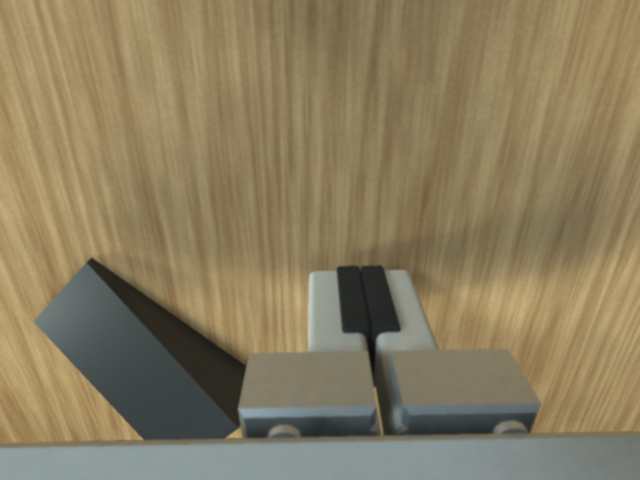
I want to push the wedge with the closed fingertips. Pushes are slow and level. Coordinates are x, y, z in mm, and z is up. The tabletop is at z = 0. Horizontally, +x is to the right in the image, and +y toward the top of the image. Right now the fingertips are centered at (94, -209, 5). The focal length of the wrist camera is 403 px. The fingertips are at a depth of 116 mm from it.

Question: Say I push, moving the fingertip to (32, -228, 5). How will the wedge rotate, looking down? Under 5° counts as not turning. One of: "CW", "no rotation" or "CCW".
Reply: CCW

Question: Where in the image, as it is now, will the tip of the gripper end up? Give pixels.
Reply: (157, 346)

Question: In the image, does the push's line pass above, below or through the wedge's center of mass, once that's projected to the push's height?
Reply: Above it
